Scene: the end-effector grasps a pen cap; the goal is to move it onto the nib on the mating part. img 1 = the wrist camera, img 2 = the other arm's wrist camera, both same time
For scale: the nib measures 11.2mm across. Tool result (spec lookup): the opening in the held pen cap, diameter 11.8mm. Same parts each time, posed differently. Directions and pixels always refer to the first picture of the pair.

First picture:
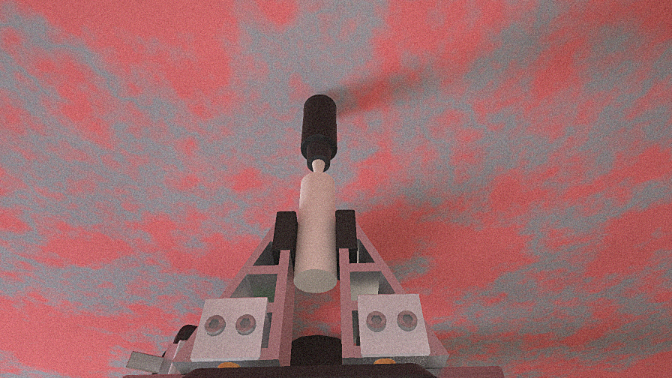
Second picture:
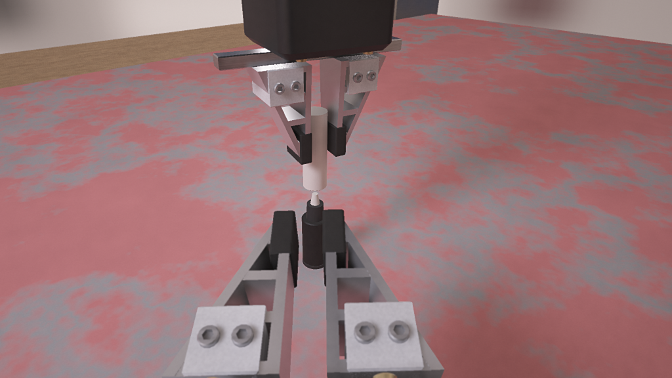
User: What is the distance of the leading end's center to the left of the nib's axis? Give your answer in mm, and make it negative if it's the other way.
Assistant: 0.0

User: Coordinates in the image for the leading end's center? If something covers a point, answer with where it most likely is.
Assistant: (317, 184)

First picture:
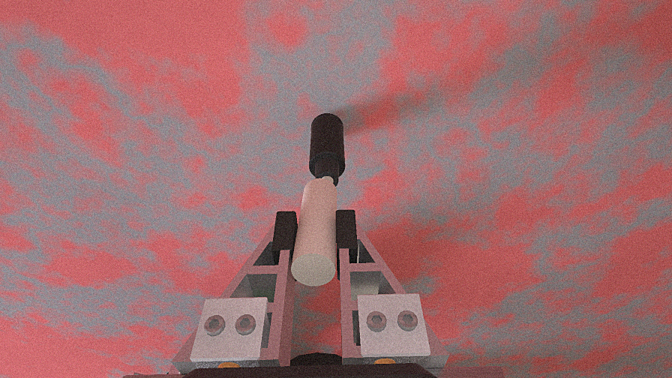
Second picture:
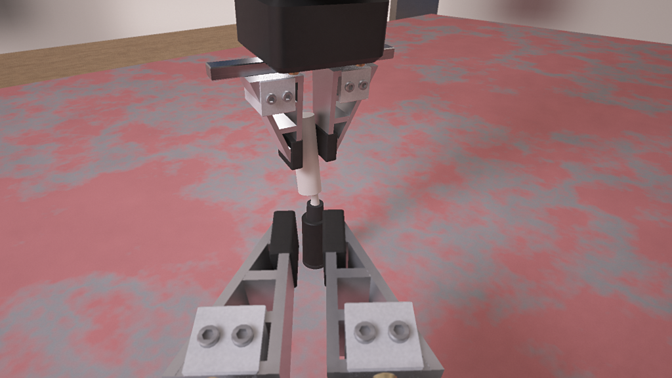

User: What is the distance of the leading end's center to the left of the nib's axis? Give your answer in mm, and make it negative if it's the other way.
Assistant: 2.8

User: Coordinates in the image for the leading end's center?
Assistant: (320, 192)

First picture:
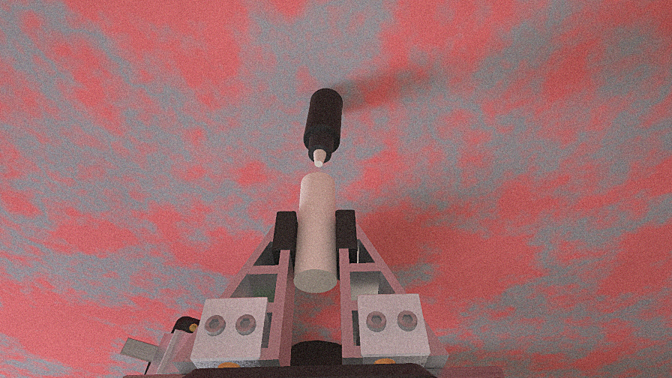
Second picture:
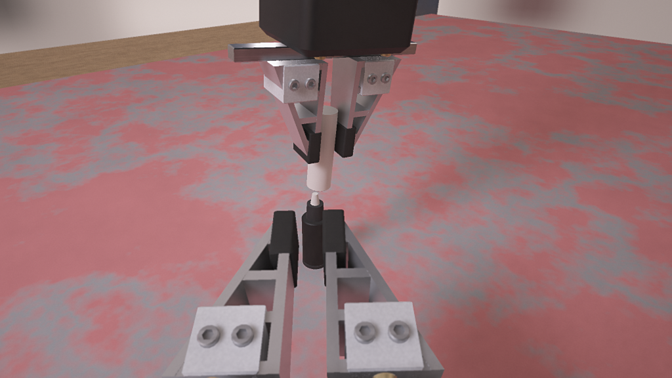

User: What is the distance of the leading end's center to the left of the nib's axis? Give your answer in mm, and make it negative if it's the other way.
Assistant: -0.8

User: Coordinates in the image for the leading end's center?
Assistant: (317, 184)

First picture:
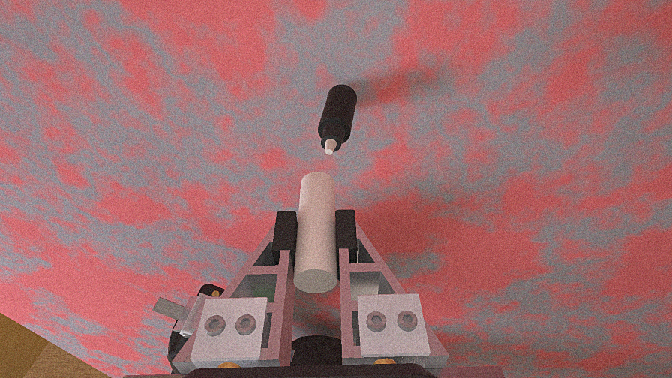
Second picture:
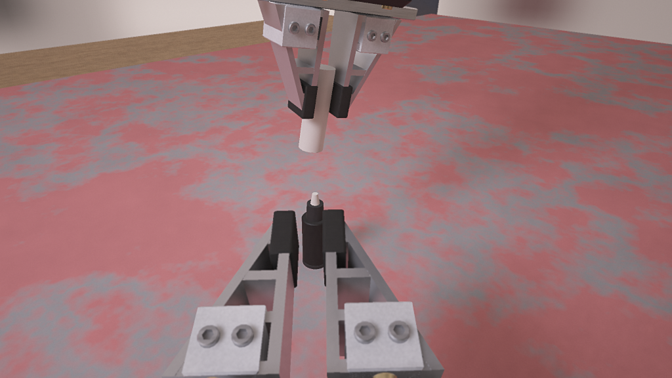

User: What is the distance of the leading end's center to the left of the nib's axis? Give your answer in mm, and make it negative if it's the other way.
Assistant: 1.3

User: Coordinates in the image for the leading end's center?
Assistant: (317, 184)
